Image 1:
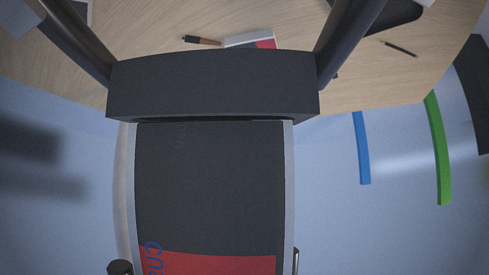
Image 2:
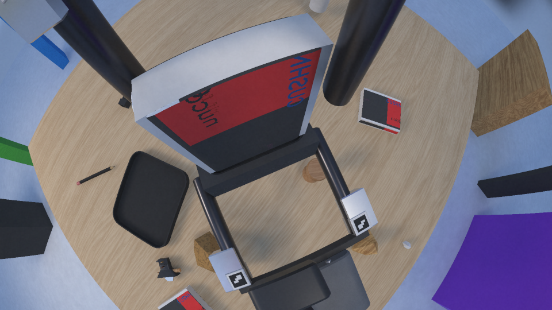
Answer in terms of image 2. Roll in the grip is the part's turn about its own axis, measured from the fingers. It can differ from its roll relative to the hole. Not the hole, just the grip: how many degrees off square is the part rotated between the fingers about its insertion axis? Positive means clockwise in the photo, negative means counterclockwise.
-23°
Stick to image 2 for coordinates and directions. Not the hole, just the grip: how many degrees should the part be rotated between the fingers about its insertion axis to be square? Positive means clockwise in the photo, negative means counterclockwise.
23°
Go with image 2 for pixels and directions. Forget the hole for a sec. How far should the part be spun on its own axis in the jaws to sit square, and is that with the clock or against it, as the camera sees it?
23 degrees with the clock
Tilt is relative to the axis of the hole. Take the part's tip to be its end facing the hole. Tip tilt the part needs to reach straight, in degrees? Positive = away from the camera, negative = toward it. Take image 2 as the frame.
-7°
